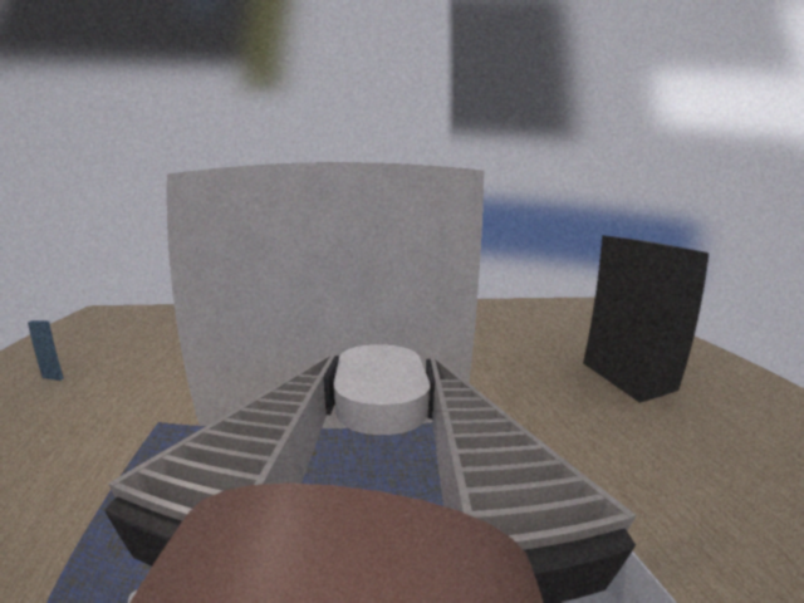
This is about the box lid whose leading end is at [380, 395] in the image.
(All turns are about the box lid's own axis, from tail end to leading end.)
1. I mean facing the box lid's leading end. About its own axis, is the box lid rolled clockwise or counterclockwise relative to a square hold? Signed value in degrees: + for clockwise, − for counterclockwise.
6
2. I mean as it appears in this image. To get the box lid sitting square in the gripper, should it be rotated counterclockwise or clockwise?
clockwise
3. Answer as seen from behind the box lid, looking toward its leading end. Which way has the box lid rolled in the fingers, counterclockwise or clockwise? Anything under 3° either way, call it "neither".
counterclockwise
